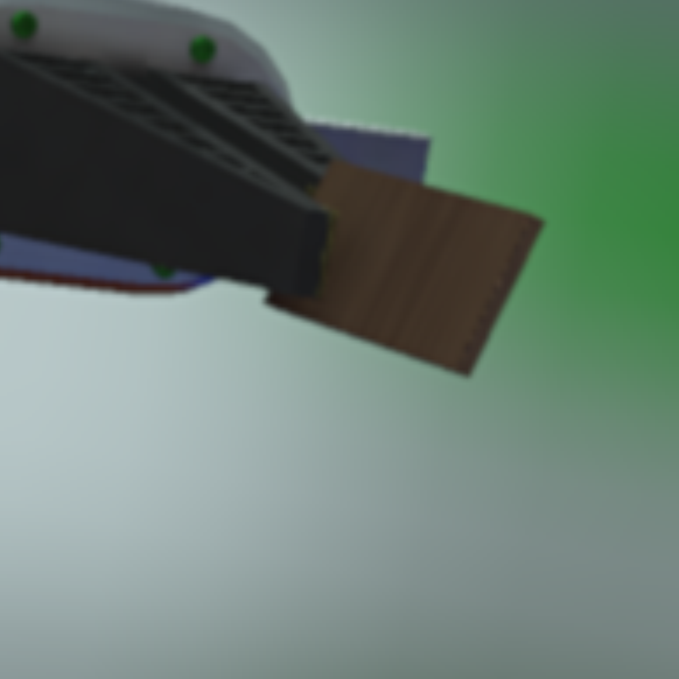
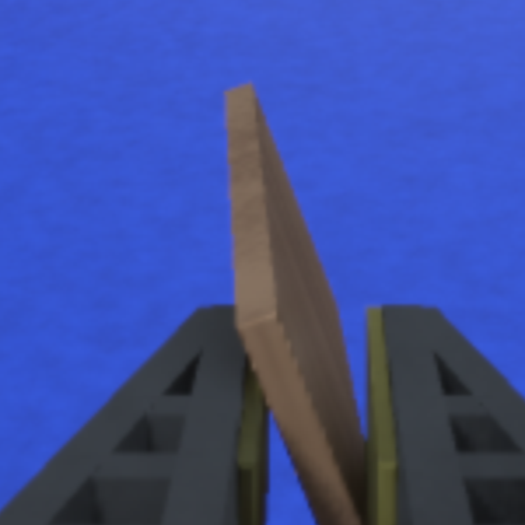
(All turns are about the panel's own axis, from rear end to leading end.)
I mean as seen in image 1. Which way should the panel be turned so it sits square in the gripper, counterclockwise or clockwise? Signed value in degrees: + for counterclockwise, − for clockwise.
20
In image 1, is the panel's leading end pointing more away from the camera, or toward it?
Toward
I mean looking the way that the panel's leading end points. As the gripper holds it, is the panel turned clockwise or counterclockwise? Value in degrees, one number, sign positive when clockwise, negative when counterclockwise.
-20
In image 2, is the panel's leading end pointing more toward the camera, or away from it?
Away
